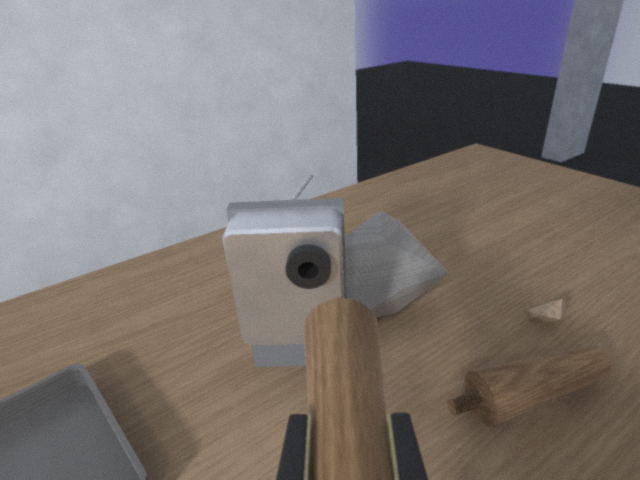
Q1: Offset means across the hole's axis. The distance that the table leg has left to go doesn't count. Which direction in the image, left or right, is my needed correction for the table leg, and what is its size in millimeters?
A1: Left, 13.6 mm
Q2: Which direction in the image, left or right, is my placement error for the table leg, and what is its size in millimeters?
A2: Right, 13.6 mm
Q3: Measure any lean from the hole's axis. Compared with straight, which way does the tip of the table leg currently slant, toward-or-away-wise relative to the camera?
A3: Away from the camera
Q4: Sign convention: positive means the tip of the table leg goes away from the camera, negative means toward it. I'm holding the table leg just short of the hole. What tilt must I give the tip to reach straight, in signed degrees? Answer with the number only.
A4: -5.5
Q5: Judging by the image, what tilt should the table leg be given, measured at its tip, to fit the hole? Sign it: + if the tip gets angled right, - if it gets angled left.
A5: 1.7°
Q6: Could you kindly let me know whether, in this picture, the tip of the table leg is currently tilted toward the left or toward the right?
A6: The tip is tilted toward the left.
